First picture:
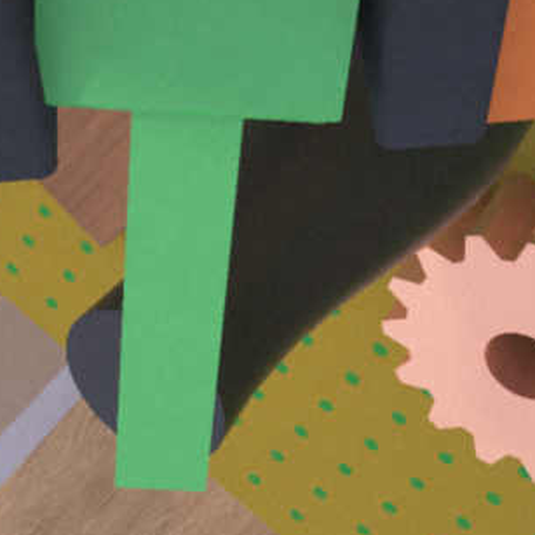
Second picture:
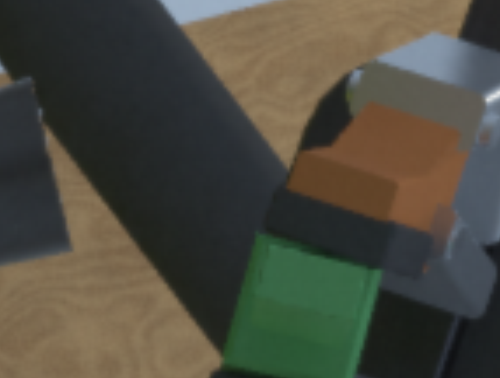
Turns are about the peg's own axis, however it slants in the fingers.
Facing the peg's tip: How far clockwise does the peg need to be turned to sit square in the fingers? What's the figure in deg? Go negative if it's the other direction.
4
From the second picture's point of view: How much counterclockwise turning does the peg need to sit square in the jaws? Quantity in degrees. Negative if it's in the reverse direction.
-4
